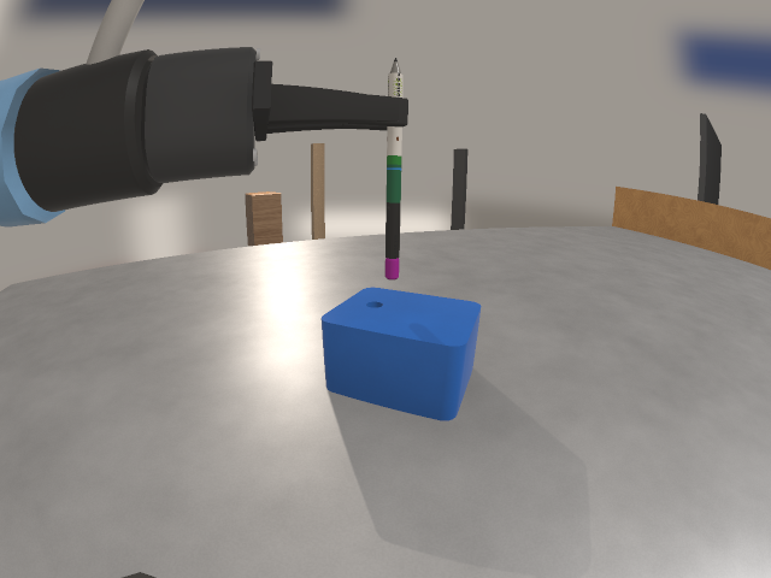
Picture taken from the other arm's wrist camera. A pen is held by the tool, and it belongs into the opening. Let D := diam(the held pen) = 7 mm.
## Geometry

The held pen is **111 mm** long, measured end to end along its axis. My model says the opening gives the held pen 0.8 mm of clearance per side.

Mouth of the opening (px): (374, 304)
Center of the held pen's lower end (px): (391, 278)
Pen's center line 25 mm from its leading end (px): (392, 229)
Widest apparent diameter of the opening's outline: 17 px
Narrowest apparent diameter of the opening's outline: 6 px
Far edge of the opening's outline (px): (374, 301)
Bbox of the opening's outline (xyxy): [366, 301, 383, 307]
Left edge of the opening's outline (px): (366, 304)
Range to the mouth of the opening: 17.2 cm
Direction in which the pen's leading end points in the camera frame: [-0.02, 0.95, 0.31]
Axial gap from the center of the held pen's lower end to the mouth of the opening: 13 mm
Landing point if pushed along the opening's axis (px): (391, 302)
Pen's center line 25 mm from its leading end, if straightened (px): (392, 229)
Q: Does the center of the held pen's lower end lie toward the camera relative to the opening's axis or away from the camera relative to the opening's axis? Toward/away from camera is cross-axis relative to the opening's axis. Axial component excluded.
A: Away
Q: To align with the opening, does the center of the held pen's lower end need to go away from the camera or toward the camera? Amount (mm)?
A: Toward, 3 mm
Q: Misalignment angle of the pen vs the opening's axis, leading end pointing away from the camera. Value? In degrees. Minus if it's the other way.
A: 0
